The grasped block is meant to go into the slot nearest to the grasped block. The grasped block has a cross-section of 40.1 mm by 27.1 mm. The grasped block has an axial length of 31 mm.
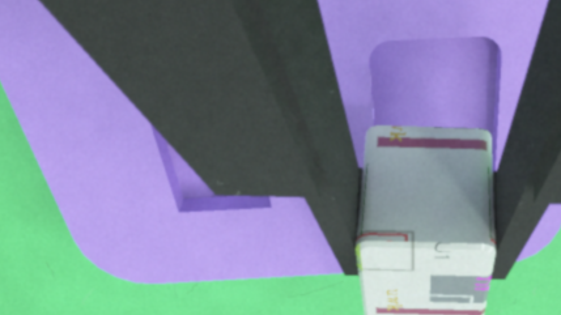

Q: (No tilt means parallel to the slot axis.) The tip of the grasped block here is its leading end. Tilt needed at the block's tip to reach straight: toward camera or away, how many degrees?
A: Away, 17°
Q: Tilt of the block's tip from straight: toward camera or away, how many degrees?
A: Toward, 17°
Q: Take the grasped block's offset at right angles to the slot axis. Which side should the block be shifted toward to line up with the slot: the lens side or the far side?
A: the lens side
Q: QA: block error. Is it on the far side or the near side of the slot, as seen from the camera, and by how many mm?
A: Far side, 5.0 mm
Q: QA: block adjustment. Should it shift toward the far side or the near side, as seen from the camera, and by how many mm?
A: Near side, 5.0 mm
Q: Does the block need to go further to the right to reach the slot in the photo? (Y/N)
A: Y
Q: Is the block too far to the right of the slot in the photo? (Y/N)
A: N
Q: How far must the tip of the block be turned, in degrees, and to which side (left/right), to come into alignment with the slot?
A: 7 degrees, left
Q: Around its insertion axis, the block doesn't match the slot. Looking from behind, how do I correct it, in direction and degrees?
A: Counter-clockwise by 2°
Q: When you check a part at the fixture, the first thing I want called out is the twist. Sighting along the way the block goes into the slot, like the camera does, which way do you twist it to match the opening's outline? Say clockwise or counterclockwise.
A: counterclockwise
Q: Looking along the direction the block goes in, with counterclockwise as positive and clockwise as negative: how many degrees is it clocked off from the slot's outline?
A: -2°
